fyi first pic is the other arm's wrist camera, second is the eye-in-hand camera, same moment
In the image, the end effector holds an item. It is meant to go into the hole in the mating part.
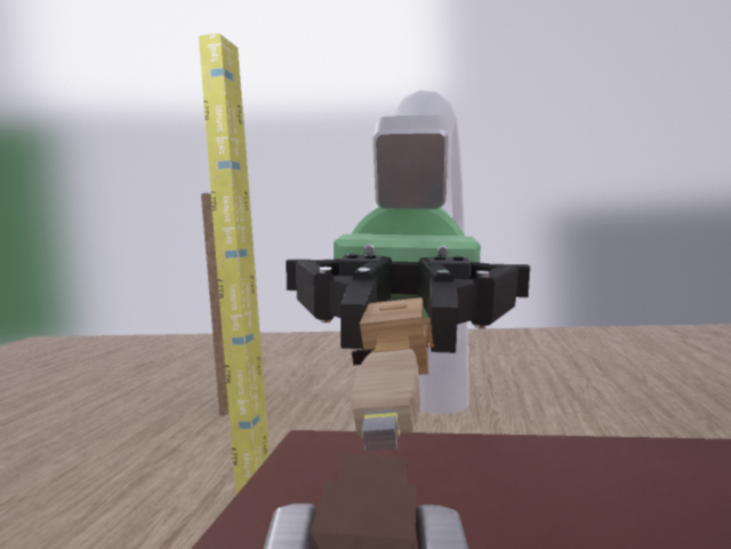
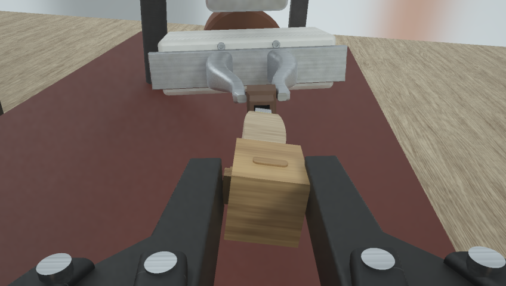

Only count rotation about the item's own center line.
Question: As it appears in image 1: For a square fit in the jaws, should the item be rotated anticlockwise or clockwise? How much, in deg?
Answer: clockwise, 9°
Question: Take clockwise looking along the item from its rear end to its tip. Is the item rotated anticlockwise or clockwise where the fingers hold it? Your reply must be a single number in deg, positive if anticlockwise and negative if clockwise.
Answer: -9
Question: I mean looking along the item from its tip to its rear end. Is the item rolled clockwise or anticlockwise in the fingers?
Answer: anticlockwise
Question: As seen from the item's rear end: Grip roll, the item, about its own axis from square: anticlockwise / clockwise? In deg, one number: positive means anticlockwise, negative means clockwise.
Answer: -9
